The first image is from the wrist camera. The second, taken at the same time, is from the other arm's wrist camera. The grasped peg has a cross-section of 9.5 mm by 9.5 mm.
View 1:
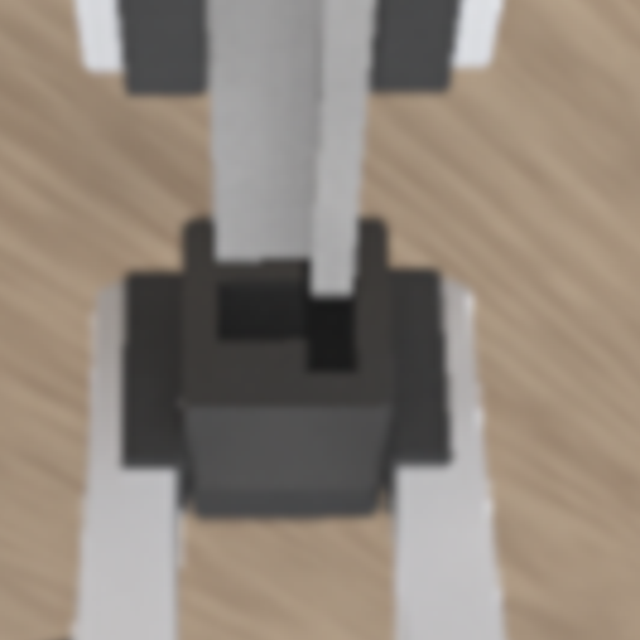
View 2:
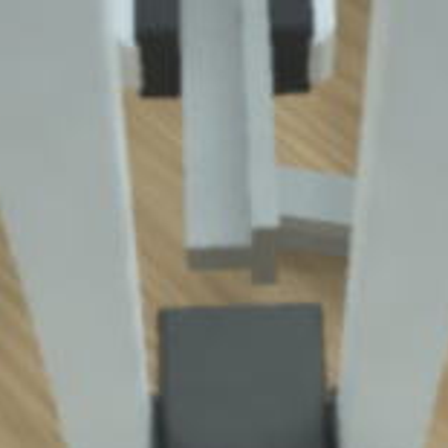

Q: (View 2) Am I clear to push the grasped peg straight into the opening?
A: Yes. It's lined up and straight, so guide it straight in.

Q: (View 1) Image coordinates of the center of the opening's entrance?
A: (286, 309)

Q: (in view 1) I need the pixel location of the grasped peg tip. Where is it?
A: (282, 232)

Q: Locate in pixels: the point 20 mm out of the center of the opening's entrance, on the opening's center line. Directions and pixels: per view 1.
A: (289, 182)

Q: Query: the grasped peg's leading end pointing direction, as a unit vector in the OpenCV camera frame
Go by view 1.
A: [0.00, 0.40, 0.92]

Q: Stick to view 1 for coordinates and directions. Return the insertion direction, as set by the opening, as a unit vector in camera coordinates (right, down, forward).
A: [0.00, 0.40, 0.92]

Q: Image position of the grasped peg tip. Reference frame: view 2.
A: (232, 258)

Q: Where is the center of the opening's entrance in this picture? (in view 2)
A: (239, 352)

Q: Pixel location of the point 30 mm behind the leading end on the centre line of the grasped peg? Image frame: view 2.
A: (223, 34)

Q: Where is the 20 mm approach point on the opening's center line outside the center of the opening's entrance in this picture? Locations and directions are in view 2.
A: (233, 191)

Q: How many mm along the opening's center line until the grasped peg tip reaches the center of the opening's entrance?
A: 12 mm

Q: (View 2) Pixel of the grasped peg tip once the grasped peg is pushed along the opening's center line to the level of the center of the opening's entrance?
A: (236, 355)

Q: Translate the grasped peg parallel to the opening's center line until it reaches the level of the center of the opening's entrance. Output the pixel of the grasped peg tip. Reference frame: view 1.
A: (281, 304)
